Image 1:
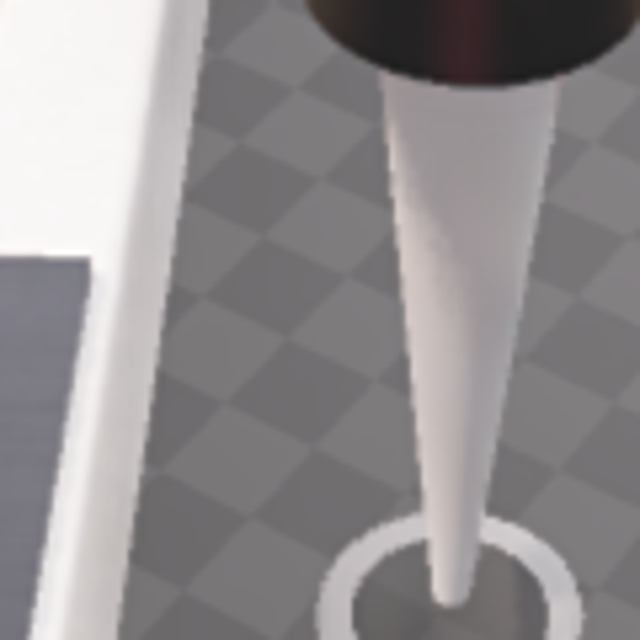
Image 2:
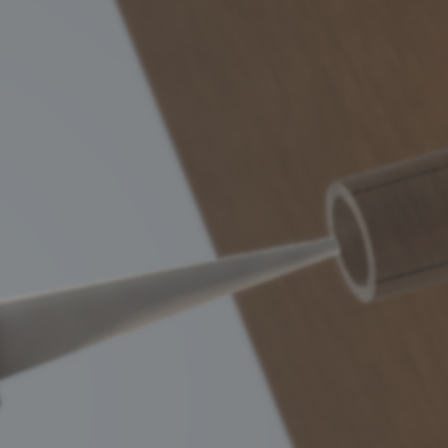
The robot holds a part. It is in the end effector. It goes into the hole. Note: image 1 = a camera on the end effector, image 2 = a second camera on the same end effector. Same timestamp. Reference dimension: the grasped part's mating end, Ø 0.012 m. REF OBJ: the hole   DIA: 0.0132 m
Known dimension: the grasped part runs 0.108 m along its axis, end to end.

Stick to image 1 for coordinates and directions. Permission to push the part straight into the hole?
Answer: Yes. It's lined up and straight, so guide it straight in.
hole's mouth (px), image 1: (450, 612)
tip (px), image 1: (451, 591)
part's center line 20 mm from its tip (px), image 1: (459, 372)
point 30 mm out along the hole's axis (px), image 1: (462, 277)
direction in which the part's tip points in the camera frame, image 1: [-0.04, 0.85, 0.52]
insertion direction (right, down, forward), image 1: [-0.04, 0.85, 0.52]
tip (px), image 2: (336, 245)
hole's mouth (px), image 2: (349, 242)
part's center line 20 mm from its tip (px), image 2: (193, 285)
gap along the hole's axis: 1.7 mm
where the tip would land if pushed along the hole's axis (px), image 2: (349, 241)
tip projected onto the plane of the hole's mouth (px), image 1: (450, 610)
